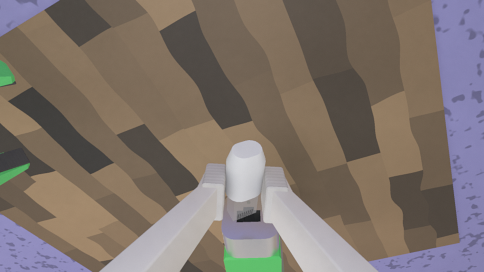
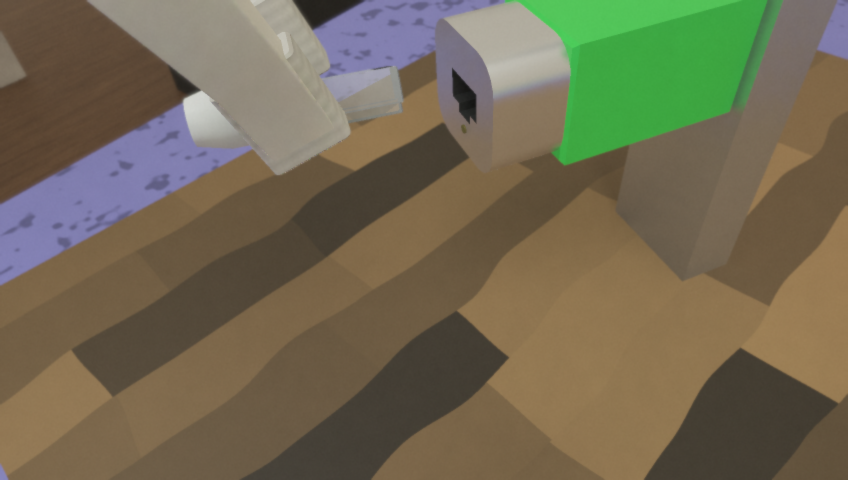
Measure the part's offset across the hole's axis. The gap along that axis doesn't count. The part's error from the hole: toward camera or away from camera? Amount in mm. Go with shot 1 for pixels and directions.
Toward camera, 8 mm.

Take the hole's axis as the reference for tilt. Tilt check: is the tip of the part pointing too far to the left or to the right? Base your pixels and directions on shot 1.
left

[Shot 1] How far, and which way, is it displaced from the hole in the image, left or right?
3 mm left

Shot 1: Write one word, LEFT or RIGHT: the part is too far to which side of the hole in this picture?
LEFT

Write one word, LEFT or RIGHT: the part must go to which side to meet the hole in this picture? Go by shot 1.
RIGHT

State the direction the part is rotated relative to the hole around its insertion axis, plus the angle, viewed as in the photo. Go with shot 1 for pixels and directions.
counterclockwise, 28.2°

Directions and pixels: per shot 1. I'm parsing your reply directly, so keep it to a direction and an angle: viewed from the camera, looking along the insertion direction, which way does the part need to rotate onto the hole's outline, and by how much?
clockwise 28.2°

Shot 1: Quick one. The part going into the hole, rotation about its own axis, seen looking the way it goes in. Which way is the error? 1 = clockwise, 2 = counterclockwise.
2
